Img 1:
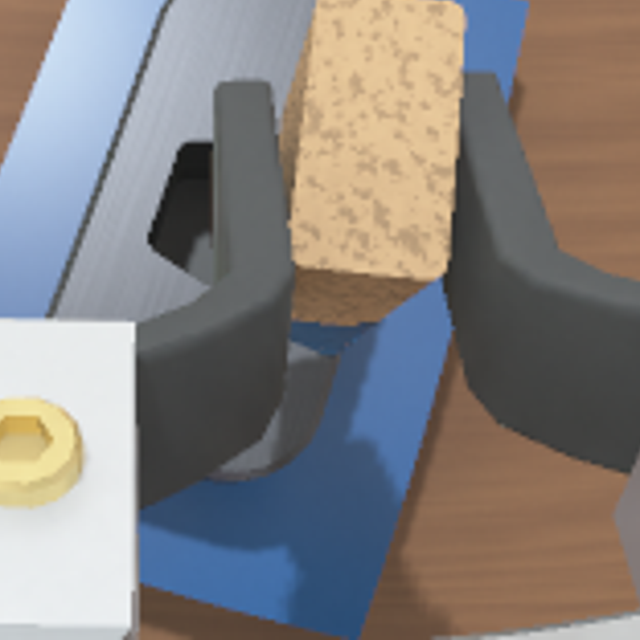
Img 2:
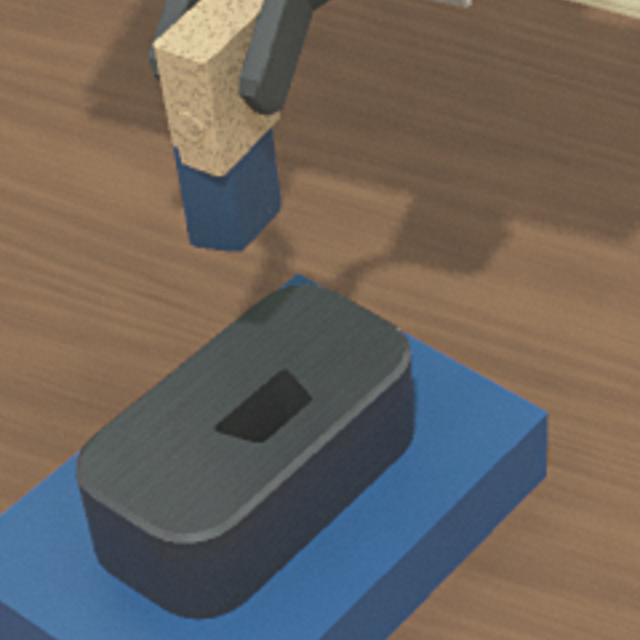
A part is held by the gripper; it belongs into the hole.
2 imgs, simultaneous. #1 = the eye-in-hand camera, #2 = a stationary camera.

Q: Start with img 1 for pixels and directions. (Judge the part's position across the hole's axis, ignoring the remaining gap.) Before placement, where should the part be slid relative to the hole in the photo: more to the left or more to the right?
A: It should be slid more to the left.

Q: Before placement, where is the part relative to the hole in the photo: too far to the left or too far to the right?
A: It's too far to the right.

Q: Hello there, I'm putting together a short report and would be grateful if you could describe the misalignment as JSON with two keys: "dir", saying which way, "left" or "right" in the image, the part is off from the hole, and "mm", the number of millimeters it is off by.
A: {"dir": "right", "mm": 7.2}

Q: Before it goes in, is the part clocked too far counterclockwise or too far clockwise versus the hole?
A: counterclockwise

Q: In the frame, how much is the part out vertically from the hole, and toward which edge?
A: 11.9 mm, toward the bottom edge

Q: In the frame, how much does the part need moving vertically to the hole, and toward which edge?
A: 11.9 mm, toward the top edge
